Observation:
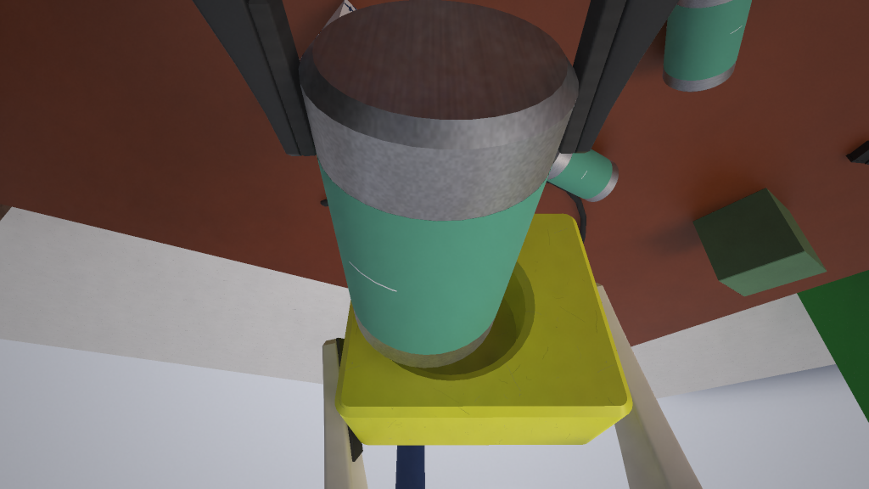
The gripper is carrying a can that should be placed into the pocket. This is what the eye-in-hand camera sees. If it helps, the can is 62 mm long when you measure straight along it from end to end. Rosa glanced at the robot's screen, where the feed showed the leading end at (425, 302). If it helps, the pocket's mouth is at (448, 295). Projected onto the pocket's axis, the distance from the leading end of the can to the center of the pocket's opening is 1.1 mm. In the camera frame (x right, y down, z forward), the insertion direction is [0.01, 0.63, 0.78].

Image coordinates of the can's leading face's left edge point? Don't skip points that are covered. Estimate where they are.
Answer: (363, 301)

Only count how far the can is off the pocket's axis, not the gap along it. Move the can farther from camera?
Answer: Yes

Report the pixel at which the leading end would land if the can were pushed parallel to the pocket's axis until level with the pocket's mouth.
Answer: (425, 304)

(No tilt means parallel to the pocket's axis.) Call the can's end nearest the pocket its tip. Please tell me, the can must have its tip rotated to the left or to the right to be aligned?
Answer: To the right.

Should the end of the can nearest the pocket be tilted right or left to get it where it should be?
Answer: right

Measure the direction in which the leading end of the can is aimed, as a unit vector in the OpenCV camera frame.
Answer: [-0.05, 0.62, 0.78]

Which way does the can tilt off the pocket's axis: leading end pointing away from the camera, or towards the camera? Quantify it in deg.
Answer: Away, 0.2°

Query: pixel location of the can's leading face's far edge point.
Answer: (425, 253)

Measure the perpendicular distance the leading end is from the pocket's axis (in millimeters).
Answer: 6.6 mm
